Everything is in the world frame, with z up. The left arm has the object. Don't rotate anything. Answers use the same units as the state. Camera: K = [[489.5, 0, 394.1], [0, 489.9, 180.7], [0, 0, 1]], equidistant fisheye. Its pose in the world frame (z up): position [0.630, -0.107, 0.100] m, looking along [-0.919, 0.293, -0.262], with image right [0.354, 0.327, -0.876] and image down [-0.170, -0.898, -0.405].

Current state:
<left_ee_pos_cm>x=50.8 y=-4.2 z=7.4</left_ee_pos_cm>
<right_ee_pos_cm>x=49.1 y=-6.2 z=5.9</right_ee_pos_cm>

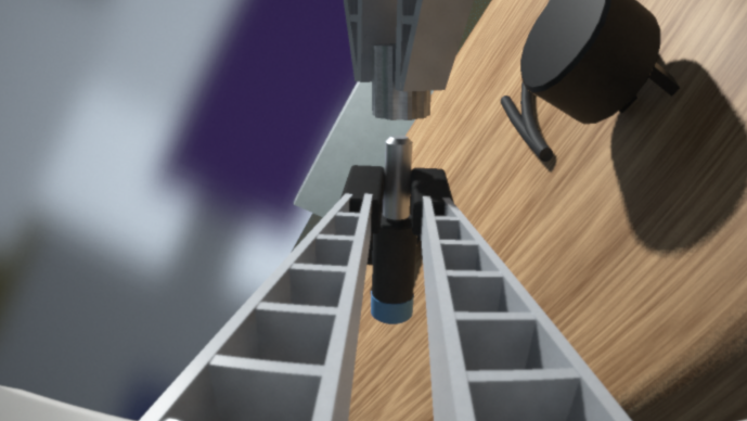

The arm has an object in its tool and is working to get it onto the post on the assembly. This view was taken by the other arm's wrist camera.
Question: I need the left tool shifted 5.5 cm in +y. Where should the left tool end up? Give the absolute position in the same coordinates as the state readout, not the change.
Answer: x=50.8 y=1.3 z=7.4
